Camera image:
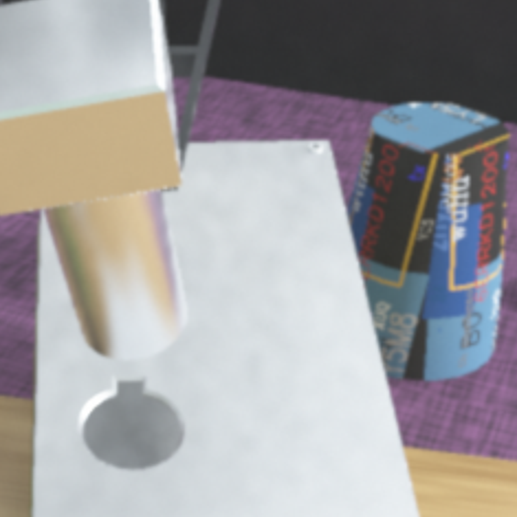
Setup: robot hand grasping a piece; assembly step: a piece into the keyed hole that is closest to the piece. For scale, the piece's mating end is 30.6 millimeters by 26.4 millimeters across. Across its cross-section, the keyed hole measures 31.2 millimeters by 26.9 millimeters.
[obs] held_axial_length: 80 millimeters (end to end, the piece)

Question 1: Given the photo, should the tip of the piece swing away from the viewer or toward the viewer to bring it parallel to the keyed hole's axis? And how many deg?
Toward, 2°
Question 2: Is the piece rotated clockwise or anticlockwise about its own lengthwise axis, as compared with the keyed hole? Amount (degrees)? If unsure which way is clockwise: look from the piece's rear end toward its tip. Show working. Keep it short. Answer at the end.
Across its tip, its midline runs from (84, 327) to (183, 313)
Matched to the keyed hole, that would run from (84, 327) to (183, 313)
So it's rolled about 0°
=> 0°
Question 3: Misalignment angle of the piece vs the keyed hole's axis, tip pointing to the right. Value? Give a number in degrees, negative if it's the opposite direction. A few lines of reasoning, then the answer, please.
Tip at (134, 320)
50 mm back along its center line: (94, 164)
If it were straight, that would be at (138, 156)
The difference has a component of 43.7 px to the left
At about 4.72 px/mm, that's 43.7 / 4.72 = 9.3 mm
Its rear end leans asin(9.3 / 50) = 11° that way, so its tip points to the right
=> 11
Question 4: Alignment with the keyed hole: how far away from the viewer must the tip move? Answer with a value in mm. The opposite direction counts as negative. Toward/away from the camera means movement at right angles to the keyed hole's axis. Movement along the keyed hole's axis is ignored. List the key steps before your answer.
Tip at (134, 320), keyed hole at (131, 427)
Gap along the axis ≈ 41.5 mm
Pushed straight in, it lands at (131, 427)
Its miss has a component of 0.0 px away from the viewer
Scale that way ≈ 2.87 px/mm
Offset = 0.0 / 2.87 = 0.0 mm
=> 0.0
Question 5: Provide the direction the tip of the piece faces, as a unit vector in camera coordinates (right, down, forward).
[0.20, 0.62, 0.76]
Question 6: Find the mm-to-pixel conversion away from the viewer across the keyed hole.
2.9
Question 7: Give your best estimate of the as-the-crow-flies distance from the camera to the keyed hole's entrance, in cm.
31.4 cm
